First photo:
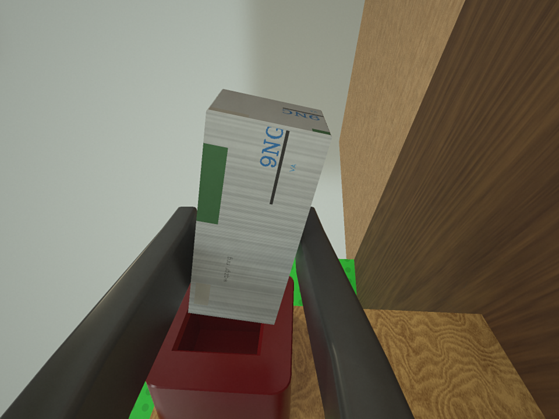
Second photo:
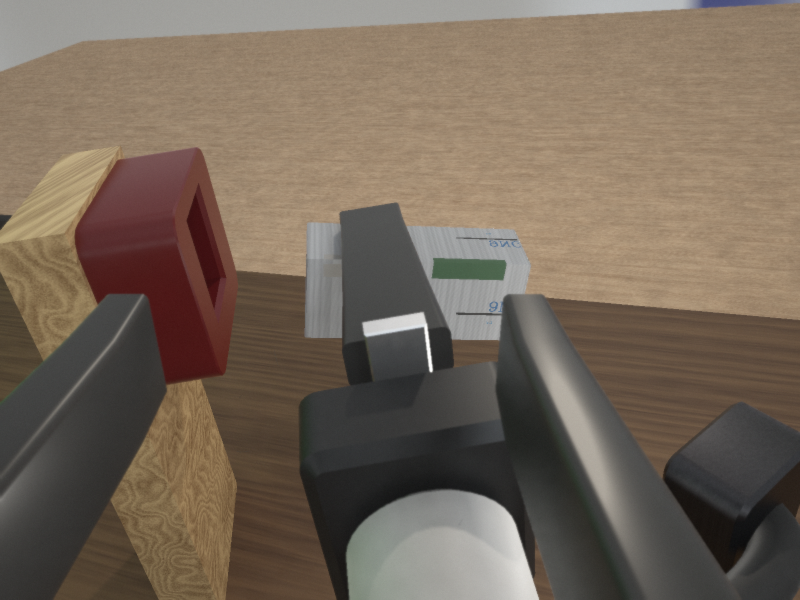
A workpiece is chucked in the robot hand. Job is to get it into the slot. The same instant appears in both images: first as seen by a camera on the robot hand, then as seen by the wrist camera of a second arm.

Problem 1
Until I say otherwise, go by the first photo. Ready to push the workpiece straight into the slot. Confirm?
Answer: Not yet. Swing the workpiece's rear end 11° left and 4° away from the camera, pivoting on its tip. Twist it 3° clockwise, as seen from its rear end. Shift the workpiece 7.6 mm left and 16.8 mm away from the camera. Then slide it straight in.
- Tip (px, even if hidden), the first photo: [235, 294]
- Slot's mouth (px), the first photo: [223, 323]
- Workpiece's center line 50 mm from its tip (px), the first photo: [253, 202]
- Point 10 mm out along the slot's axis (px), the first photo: [221, 310]
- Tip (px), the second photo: [305, 279]
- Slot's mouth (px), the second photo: [208, 252]
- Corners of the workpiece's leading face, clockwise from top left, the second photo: [306, 223], [306, 259], [304, 336], [305, 297]
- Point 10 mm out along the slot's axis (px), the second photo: [233, 248]
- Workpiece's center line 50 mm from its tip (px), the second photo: [430, 282]
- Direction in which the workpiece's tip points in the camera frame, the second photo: [-0.99, -0.02, -0.13]
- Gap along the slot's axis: 36.9 mm
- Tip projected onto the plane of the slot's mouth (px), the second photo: [212, 295]
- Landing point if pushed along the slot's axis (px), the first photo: [240, 346]
